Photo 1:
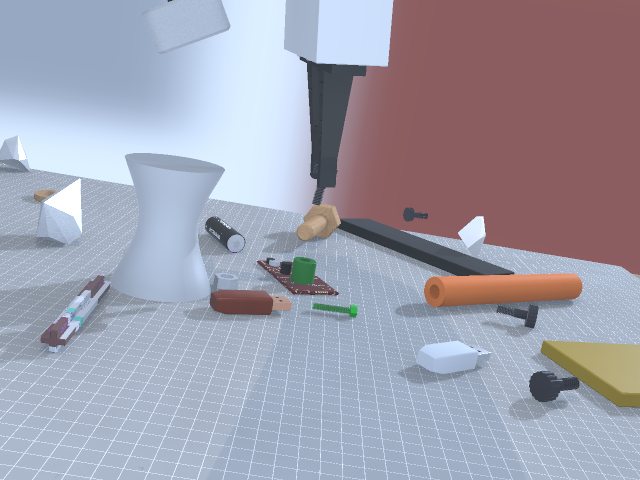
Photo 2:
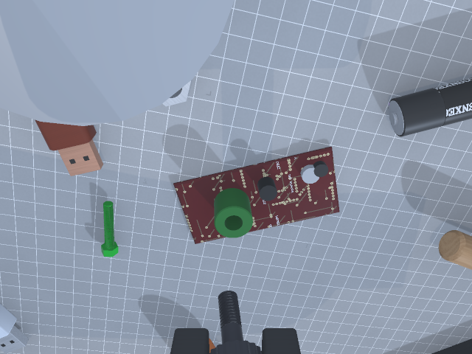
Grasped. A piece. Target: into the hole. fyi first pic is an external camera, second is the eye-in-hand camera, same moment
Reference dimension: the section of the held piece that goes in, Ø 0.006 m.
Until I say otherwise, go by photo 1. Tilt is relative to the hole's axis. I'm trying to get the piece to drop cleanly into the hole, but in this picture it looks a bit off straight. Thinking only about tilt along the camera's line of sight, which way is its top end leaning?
Away from the camera
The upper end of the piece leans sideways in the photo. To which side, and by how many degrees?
Right, 6°
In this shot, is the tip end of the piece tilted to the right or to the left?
It's tilted to the left.
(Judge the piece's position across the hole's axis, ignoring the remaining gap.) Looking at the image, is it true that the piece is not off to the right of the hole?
No
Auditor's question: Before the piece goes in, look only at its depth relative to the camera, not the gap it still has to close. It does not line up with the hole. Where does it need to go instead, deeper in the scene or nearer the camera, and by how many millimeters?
Deeper in the scene, 3.6 mm
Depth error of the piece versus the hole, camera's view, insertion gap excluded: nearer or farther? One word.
nearer
